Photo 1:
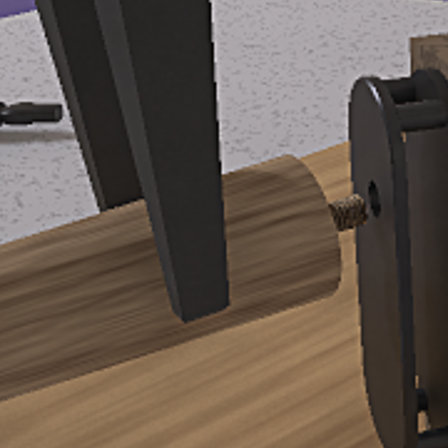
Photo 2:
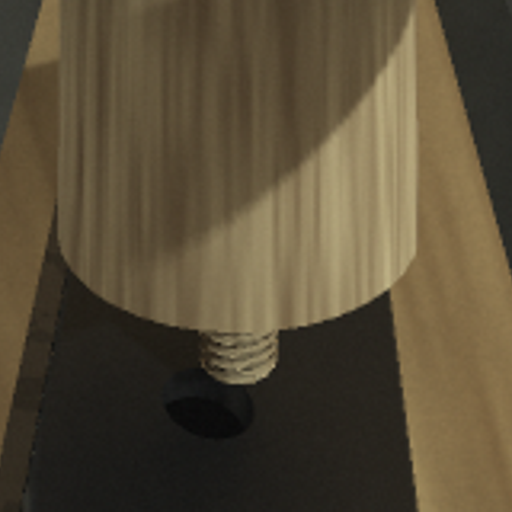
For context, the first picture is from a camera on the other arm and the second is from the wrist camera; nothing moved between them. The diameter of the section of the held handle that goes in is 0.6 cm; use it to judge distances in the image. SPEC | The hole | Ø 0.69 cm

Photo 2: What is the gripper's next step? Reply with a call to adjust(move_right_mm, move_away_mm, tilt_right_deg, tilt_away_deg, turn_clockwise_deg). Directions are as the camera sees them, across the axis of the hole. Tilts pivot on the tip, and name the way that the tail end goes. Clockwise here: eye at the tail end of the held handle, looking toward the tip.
adjust(-1.4, -2.3, 12, -2, 0)
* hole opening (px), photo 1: (374, 199)
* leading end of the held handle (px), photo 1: (360, 209)
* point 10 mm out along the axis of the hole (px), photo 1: (321, 208)
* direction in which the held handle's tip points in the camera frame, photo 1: [0.85, -0.29, 0.45]
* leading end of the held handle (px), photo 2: (238, 360)
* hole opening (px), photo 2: (208, 402)
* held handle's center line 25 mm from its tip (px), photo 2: (238, 41)
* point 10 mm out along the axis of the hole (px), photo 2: (236, 283)
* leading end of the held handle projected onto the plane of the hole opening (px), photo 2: (232, 386)
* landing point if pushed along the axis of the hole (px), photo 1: (372, 207)

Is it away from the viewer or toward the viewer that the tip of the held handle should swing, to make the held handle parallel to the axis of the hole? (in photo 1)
toward

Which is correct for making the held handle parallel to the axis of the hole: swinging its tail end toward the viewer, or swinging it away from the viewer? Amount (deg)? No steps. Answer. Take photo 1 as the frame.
away, 10°

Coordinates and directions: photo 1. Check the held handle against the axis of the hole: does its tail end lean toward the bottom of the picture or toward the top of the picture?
down
